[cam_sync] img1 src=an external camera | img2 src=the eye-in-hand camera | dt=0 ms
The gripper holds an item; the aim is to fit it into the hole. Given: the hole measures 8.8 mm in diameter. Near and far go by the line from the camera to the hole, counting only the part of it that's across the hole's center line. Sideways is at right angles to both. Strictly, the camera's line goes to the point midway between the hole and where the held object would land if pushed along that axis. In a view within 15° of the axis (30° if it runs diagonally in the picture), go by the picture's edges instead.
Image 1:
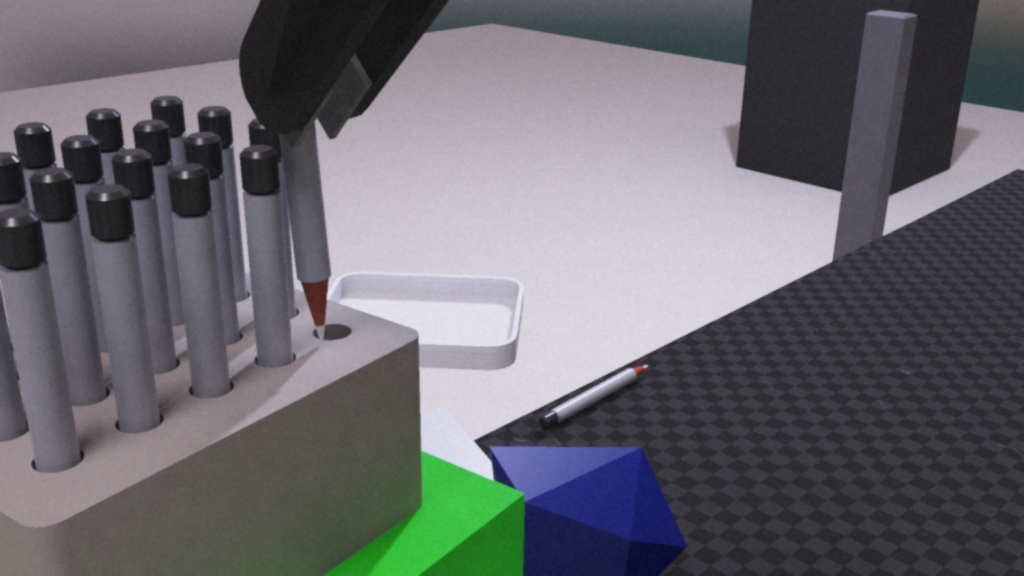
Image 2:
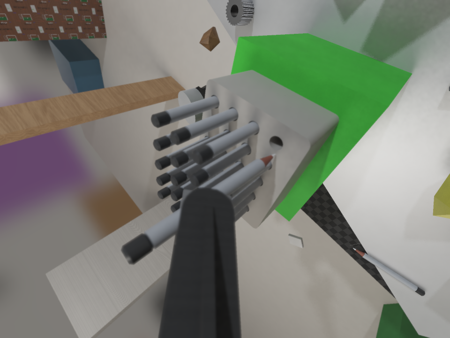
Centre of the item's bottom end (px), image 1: [321, 339]
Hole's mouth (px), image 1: [332, 332]
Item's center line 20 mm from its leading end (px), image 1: [311, 254]
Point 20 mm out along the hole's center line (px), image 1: [327, 248]
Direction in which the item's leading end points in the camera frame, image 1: [0.03, 0.92, 0.38]
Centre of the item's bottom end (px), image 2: [275, 154]
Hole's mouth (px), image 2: [276, 143]
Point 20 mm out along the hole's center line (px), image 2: [255, 157]
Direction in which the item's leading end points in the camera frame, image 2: [0.71, -0.43, 0.56]
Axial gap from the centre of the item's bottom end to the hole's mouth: 1 mm
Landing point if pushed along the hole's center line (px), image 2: [276, 153]
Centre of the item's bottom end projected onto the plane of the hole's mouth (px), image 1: [321, 344]

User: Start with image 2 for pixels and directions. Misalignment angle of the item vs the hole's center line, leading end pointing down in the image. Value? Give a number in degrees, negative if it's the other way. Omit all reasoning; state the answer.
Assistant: +2

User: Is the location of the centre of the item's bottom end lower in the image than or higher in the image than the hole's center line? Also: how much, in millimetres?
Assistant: Lower, 5 mm

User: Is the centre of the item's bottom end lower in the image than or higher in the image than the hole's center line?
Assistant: Lower

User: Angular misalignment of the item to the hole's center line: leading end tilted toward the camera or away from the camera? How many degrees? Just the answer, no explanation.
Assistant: Toward, 2 degrees

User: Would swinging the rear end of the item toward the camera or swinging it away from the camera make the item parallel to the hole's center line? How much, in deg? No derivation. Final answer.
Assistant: Toward, 2 degrees

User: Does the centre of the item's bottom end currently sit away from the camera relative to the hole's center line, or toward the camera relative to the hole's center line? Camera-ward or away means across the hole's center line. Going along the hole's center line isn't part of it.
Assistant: Away
